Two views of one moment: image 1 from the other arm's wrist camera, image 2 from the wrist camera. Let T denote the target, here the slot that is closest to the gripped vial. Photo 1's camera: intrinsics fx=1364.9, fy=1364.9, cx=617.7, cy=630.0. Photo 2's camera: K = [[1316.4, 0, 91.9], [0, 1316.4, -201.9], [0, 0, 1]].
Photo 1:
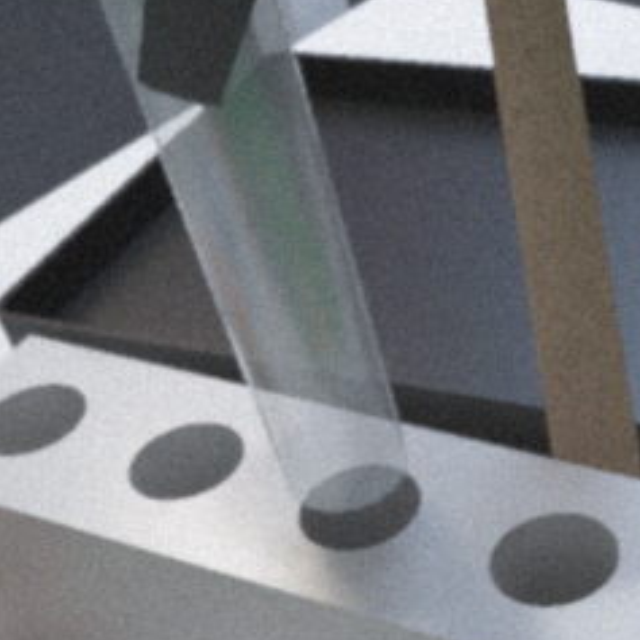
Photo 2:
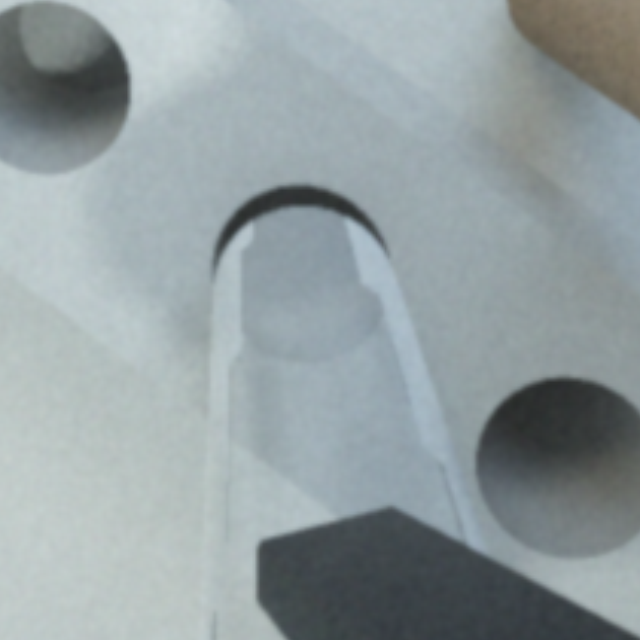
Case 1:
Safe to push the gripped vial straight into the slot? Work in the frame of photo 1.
Yes. It's lined up and straight, so push it straight in.
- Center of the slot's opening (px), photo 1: (359, 506)
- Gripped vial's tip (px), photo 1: (349, 472)
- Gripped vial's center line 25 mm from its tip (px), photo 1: (308, 351)
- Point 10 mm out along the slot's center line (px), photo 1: (345, 462)
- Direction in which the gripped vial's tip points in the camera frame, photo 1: [0.10, 0.66, 0.74]
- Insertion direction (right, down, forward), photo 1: [0.11, 0.66, 0.74]
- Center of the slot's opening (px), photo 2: (301, 273)
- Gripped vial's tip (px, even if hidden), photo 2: (305, 295)
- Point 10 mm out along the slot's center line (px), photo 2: (305, 305)
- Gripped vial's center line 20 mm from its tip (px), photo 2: (315, 370)
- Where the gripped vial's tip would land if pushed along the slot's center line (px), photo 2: (301, 271)
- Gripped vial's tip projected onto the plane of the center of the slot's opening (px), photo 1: (360, 505)
